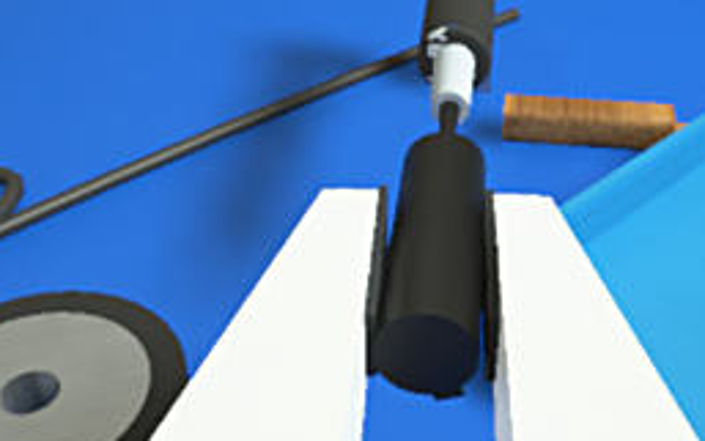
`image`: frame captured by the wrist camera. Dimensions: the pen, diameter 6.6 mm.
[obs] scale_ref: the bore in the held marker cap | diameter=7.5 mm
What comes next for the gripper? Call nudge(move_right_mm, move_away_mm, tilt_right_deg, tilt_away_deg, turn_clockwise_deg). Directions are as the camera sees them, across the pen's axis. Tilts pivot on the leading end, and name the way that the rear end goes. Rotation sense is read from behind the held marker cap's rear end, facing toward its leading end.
nudge(-0.1, 6.6, 0, 2, 0)
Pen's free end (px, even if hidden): (446, 145)
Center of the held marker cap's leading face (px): (444, 166)
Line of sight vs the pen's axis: 32°
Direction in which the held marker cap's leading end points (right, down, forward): [0.10, -0.54, 0.84]
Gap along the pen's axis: 15.5 mm
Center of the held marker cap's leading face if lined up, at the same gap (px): (440, 209)
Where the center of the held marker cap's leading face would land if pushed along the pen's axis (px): (450, 104)
